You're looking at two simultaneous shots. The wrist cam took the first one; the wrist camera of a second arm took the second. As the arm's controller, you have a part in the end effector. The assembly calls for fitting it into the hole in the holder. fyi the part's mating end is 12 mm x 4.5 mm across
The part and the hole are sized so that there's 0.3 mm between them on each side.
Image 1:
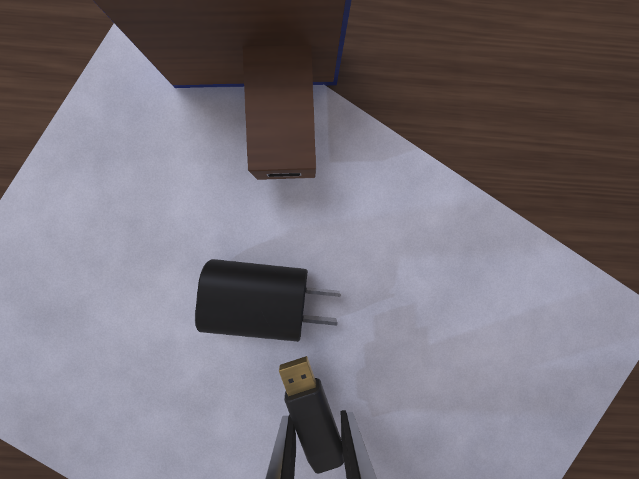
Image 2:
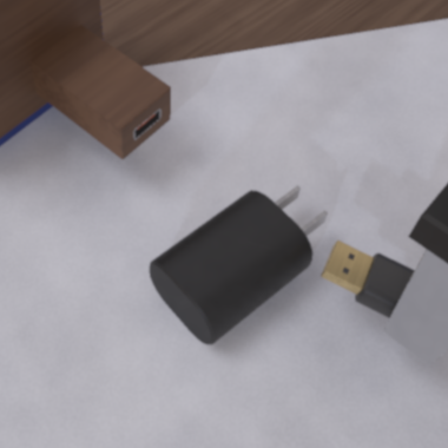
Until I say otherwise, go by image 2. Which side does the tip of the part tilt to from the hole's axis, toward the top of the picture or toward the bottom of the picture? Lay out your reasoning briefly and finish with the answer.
Tip at [328, 257]
20 mm back along its center line: [390, 288]
If it were straight, that would be at [385, 299]
The difference has a component of 11.9 px toward the top of the picture
At about 3.37 px/mm, that's 11.9 / 3.37 = 3.5 mm
Its rear end leans asin(3.5 / 20) = 10° that way, so its tip points toward the bottom of the picture
Answer: down
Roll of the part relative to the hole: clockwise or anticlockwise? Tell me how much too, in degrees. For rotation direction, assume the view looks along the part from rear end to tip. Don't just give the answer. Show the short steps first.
Across its tip, its midline runs from [322, 274] to [335, 242]
Matched to the hole, that would run from [322, 274] to [335, 242]
So it's rolled about 0°
Answer: 0 degrees
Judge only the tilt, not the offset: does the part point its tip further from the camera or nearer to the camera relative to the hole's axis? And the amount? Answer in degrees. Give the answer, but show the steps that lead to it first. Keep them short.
If it were straight, the part would be seen about 82° from end-on
It's seen about 96° from end-on
Its rear end leans 96 - 82 = 14° further from the camera, so its tip points nearer to the camera
Answer: nearer, 14 degrees
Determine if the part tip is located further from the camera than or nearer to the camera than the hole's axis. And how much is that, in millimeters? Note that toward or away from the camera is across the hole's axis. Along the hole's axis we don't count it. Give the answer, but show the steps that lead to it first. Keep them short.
Image 2: tip at [328, 257], hole at [147, 124]
Image 1: tip at [293, 363], hole at [284, 174]
Let g be the gap along the axis, d the offset away from image 2's camera, and s the offset downward in image 2
s ≈ 0.1 mm
In image 2 it looks 68.6 mm out along the axis: 0.9 g + 0.43 d = 68.6
In image 1 it looks 0.4 mm across the axis (right is positive): 0.56 d - 0.83 s = 0.4
Solving: g = 75.8 mm, d = 0.9 mm
Answer: further, 0.9 mm
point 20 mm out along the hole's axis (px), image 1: [286, 225]
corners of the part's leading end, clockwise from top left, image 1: [279, 364], [307, 355], [307, 361], [278, 371]
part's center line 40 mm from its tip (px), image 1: [323, 445]
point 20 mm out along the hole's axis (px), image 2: [190, 156]
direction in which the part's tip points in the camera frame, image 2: [-0.89, -0.44, 0.15]
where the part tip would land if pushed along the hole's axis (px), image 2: [148, 125]
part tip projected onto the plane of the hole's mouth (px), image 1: [285, 175]
